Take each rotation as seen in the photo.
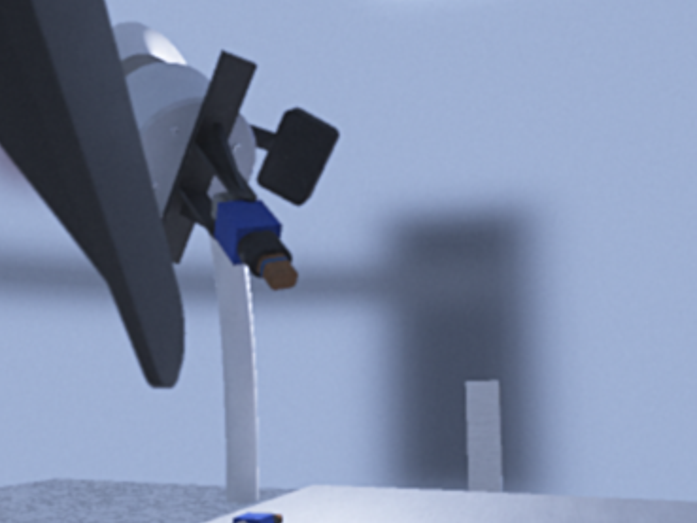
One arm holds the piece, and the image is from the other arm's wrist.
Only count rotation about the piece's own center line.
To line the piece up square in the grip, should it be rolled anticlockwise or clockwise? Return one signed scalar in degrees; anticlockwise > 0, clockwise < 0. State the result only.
-16.1
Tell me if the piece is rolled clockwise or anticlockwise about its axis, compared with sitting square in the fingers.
anticlockwise
